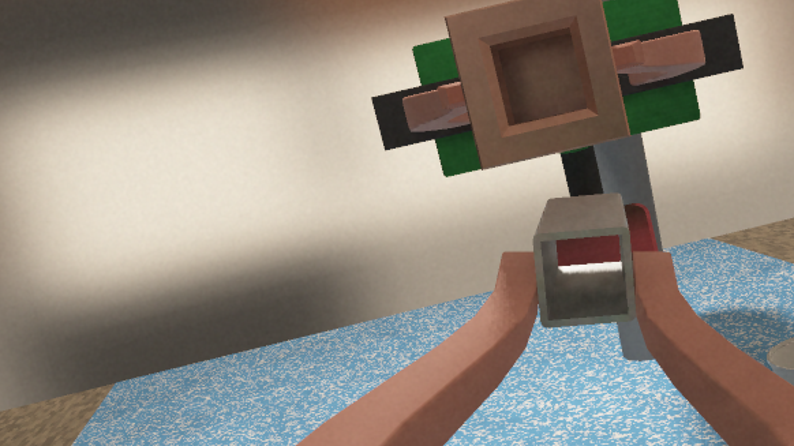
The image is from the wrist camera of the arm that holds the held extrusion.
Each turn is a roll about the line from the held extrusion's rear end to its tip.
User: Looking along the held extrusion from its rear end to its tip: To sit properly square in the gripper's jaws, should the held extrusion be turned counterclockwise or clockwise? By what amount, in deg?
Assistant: clockwise, 5°
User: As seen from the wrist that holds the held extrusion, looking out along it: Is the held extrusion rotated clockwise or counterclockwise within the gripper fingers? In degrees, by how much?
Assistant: counterclockwise, 5°
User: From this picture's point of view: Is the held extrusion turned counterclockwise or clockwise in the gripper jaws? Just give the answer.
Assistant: counterclockwise
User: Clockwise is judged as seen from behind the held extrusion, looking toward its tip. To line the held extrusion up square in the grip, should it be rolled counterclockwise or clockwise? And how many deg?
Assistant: clockwise, 5°
